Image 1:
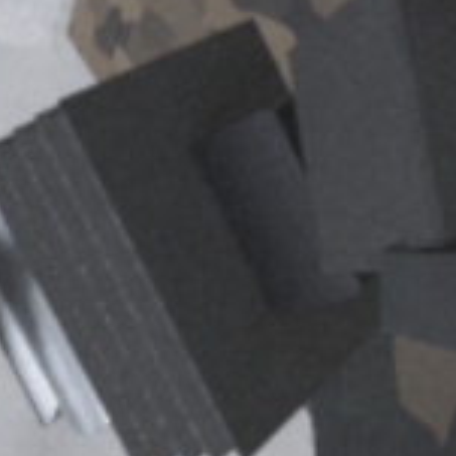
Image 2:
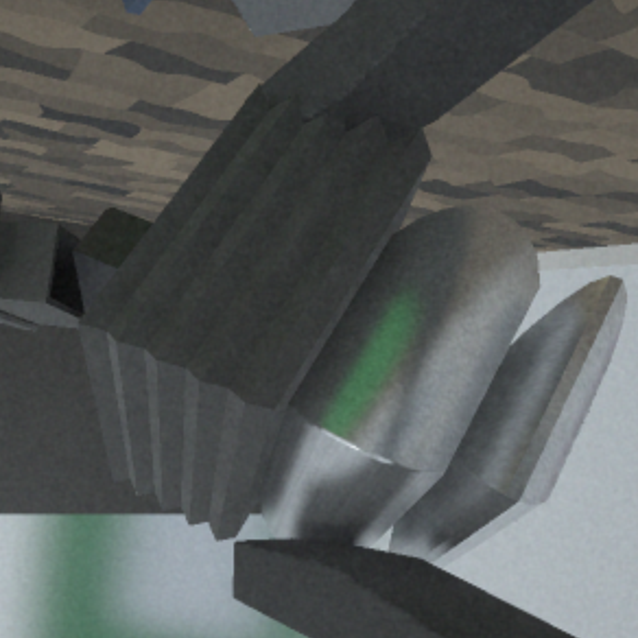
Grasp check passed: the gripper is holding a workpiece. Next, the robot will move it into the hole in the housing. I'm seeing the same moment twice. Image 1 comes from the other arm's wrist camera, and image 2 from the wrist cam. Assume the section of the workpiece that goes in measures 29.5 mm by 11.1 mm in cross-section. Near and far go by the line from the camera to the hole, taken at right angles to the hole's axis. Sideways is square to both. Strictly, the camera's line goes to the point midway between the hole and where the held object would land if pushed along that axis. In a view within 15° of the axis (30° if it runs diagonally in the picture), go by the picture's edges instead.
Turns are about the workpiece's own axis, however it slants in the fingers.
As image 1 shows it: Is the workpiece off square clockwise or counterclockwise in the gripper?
counterclockwise

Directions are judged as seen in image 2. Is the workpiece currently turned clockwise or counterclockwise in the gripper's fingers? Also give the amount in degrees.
28 deg clockwise

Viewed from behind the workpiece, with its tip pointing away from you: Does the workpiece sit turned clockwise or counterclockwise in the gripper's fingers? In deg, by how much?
28 deg clockwise

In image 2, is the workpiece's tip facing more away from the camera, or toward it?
away

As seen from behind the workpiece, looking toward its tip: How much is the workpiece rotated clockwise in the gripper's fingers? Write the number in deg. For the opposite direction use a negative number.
28
